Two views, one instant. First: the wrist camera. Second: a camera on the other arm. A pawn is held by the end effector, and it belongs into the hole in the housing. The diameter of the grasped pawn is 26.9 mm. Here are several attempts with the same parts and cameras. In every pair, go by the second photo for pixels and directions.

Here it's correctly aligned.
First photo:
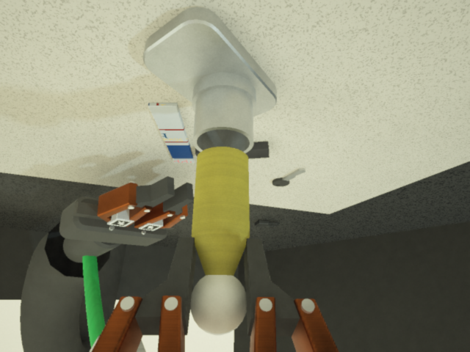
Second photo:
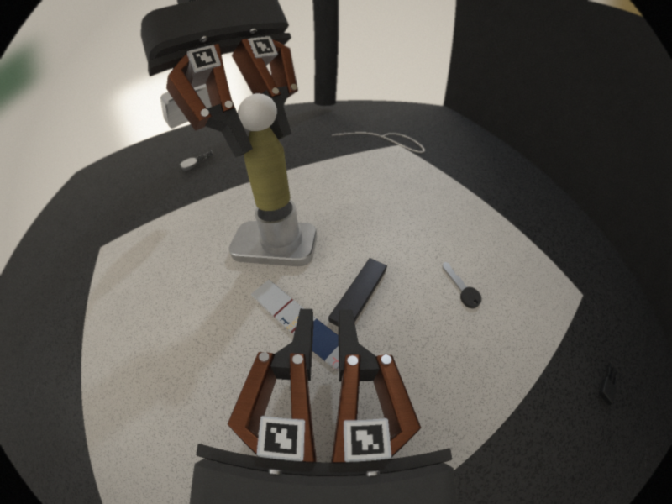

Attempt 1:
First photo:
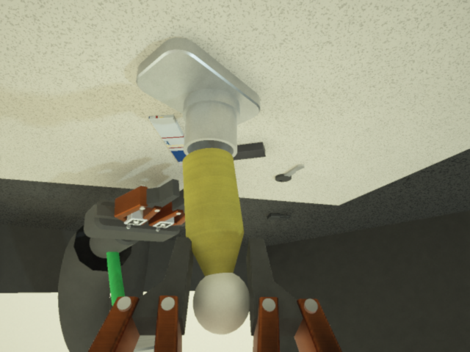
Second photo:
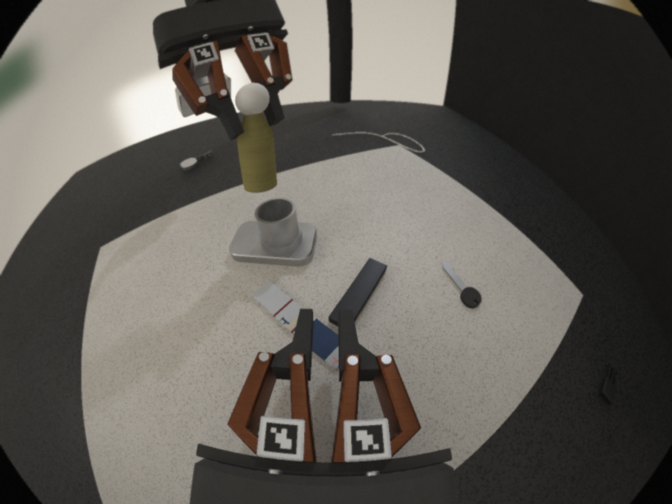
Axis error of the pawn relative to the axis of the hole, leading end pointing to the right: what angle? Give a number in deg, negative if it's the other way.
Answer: -5

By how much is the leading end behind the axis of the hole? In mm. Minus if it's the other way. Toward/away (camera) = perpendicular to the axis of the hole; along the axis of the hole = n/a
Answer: 16.2

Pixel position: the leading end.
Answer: (260, 185)

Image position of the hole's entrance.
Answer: (274, 209)

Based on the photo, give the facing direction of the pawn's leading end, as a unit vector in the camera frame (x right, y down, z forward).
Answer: [-0.03, 0.77, 0.64]

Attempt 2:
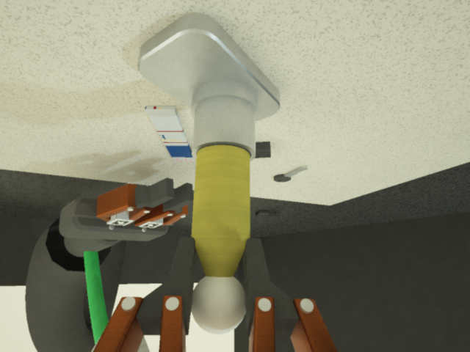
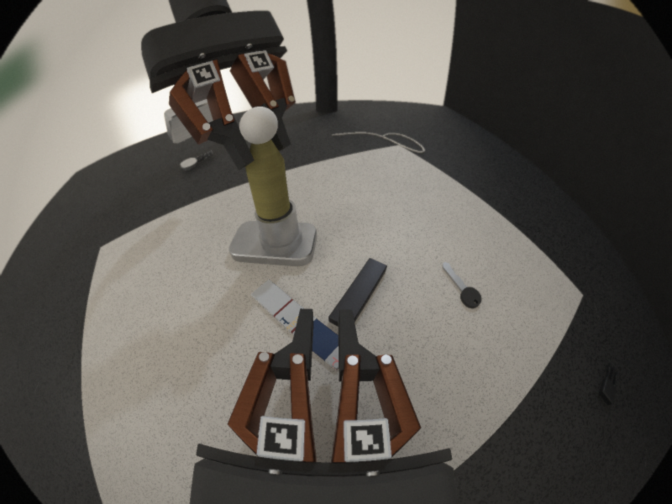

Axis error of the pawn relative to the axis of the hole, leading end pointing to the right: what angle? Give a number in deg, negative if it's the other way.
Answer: -1

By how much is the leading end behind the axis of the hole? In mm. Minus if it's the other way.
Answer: 1.6

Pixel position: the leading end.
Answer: (273, 208)

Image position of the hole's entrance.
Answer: (274, 209)

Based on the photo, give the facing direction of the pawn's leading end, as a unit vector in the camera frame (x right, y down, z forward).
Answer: [-0.02, 0.65, 0.76]

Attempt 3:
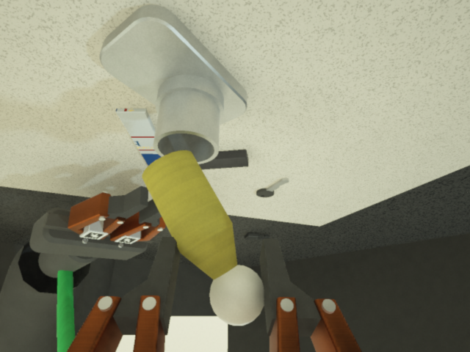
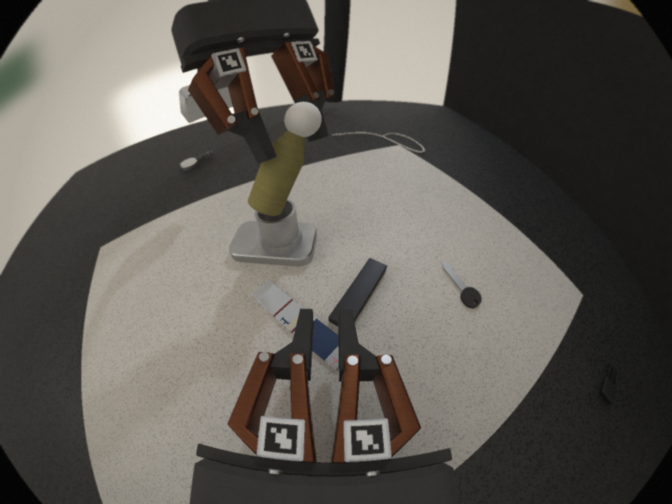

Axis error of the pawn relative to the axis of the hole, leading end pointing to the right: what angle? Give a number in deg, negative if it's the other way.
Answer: -32

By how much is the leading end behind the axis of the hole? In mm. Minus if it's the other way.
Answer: -4.9

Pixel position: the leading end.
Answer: (264, 206)

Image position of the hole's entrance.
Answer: (274, 209)

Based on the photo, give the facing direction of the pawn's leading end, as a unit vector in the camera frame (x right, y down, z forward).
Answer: [-0.46, 0.77, 0.44]
